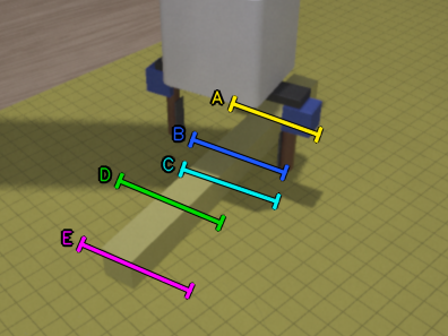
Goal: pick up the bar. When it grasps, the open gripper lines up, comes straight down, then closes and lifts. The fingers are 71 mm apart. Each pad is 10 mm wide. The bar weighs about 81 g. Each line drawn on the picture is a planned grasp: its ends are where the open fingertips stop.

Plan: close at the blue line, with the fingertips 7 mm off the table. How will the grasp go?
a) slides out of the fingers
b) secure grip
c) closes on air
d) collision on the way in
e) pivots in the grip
b
